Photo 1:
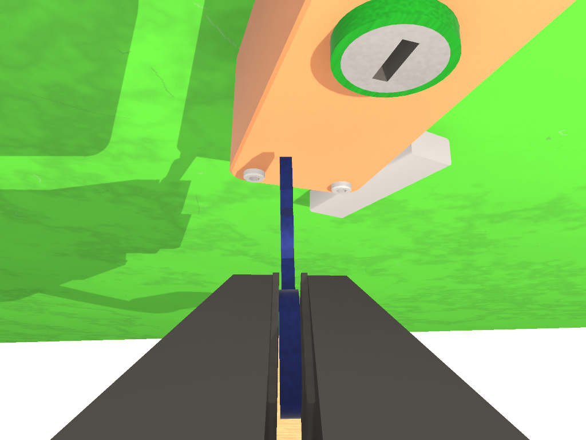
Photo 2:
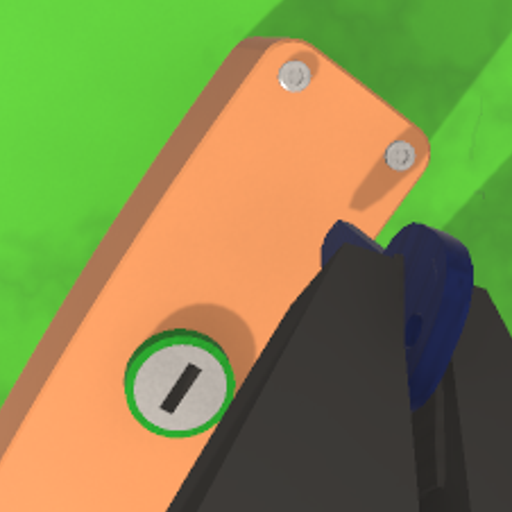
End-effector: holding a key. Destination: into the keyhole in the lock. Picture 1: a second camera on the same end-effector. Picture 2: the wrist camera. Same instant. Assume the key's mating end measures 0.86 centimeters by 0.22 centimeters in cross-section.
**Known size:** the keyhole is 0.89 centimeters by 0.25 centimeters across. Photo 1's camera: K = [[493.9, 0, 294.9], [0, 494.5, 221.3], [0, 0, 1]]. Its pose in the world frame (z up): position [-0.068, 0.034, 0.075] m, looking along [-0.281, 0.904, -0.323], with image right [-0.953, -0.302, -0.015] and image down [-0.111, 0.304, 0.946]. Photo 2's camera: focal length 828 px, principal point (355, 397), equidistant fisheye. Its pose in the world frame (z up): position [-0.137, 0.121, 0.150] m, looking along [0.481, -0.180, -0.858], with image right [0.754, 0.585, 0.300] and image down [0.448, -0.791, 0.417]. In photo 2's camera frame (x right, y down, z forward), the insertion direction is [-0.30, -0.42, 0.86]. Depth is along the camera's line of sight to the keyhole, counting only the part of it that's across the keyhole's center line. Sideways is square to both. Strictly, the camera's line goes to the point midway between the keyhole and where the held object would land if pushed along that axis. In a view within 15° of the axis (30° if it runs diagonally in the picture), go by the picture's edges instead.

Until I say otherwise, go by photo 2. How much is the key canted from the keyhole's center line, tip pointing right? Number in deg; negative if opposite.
1
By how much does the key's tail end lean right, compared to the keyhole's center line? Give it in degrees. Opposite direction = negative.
-1
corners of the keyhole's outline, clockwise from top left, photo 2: (189, 362), (202, 369), (172, 414), (158, 407)
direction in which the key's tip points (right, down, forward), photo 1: [-0.02, -0.95, 0.31]
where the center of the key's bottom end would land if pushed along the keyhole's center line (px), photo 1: (285, 154)
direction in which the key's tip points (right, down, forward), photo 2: [-0.27, -0.40, 0.88]
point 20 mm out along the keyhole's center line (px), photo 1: (402, 198)
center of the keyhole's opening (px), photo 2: (180, 388)
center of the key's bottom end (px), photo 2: (330, 243)
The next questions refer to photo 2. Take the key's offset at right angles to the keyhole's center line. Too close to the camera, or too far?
Too close.
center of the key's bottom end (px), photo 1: (285, 159)
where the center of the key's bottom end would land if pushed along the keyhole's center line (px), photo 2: (328, 241)
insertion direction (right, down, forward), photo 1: [0.01, -0.95, 0.32]
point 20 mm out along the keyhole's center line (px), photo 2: (197, 449)
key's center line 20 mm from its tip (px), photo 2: (367, 279)
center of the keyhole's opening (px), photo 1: (394, 61)
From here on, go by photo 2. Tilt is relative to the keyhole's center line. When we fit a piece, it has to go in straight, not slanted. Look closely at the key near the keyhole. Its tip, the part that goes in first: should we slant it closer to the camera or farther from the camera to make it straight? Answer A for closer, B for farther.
A
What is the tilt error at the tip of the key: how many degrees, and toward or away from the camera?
2° away from the camera
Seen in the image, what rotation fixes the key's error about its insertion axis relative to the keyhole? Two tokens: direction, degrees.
clockwise 16
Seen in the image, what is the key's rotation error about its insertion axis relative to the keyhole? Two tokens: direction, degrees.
anticlockwise 16
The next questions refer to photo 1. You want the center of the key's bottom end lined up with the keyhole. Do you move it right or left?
right
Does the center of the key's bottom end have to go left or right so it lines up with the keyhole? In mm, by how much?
17 mm right
